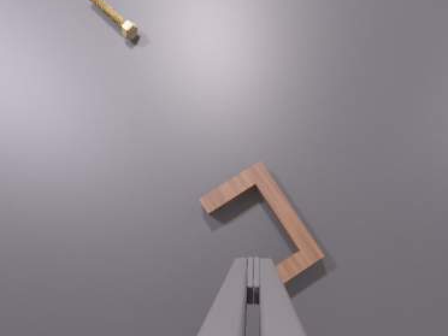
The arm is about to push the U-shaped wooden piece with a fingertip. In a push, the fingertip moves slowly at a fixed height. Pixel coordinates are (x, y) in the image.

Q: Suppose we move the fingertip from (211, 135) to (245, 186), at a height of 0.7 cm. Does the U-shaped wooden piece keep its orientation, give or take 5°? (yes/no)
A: yes

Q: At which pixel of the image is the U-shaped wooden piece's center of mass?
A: (269, 222)
